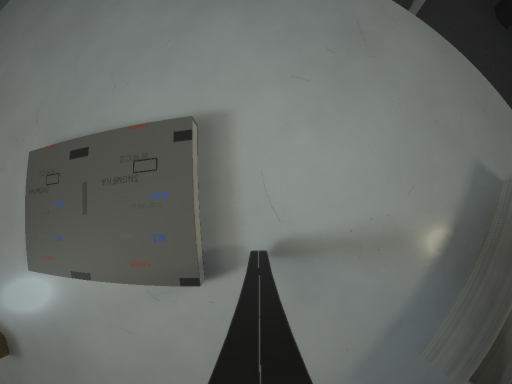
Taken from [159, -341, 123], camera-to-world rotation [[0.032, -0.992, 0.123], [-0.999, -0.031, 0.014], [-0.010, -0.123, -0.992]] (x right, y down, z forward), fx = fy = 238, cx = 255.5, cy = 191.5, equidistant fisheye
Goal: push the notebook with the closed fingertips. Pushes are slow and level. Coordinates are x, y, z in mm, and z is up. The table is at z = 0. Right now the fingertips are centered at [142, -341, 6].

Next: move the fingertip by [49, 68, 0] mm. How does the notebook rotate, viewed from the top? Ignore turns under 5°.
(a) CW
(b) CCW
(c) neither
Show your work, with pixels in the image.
The push goes from [258, 255] to [139, 156].
In the image, it goes mostly left.
The center of mass is at [91, 206].
The push's line passes above the center of mass.
Pushing left, above the center of mass, turns it counterclockwise.
Answer: b
